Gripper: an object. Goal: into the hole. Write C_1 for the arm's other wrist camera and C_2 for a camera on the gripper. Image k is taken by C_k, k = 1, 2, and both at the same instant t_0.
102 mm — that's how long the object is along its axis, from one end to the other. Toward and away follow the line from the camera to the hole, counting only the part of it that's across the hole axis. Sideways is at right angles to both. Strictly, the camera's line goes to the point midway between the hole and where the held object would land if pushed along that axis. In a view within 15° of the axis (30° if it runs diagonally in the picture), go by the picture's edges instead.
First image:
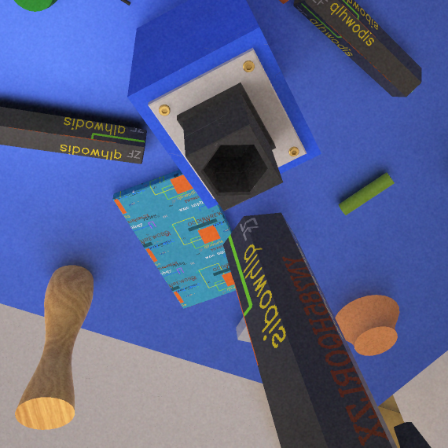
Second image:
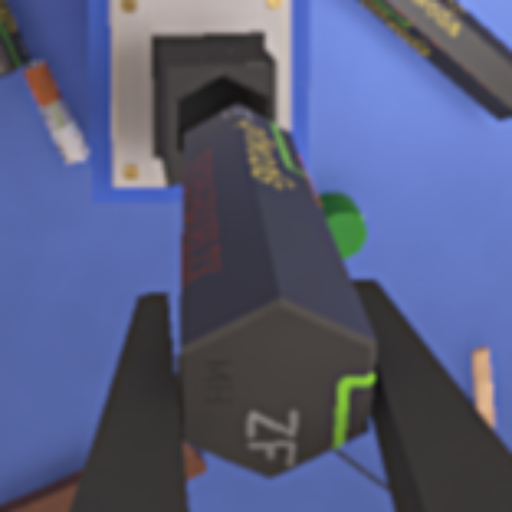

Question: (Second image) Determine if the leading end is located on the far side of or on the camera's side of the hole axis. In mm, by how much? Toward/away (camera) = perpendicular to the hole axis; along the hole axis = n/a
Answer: 4 mm to the camera's side
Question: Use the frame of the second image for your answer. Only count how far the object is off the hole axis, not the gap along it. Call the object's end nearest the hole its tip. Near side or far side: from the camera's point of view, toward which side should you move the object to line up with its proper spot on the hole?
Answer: Far side
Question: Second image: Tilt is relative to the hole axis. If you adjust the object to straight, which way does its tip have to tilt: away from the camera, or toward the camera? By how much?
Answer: Toward the camera, 3 degrees
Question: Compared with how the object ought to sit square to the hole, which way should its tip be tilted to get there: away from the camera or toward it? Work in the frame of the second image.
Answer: Toward it
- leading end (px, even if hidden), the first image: (259, 239)
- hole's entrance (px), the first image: (236, 170)
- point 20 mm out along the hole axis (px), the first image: (242, 198)
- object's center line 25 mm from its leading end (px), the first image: (278, 288)
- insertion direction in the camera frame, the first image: [-0.16, -0.54, 0.82]
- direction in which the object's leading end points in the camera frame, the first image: [-0.25, -0.52, 0.82]
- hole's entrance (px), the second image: (222, 125)
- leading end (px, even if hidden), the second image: (236, 161)
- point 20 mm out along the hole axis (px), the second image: (232, 147)
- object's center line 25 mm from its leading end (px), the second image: (242, 197)
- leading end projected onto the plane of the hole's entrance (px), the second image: (214, 113)
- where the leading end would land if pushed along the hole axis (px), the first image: (244, 174)
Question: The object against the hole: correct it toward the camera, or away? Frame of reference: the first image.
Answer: toward the camera
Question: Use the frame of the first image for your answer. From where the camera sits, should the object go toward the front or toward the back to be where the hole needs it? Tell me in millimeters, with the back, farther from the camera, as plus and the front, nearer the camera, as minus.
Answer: -3 mm
